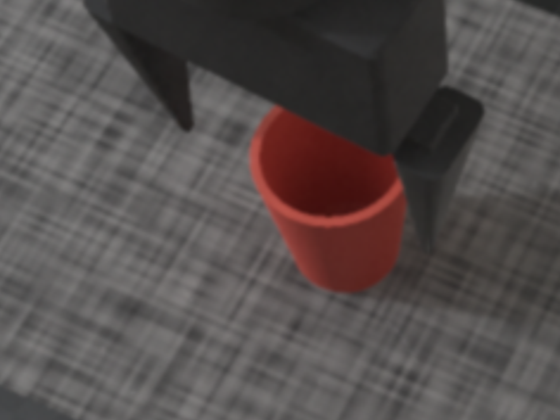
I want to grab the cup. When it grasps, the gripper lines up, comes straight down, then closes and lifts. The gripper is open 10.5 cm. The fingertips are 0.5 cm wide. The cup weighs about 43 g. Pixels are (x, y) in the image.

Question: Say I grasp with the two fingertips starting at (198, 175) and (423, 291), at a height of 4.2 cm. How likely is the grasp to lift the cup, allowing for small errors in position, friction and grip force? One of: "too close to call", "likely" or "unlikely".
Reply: too close to call
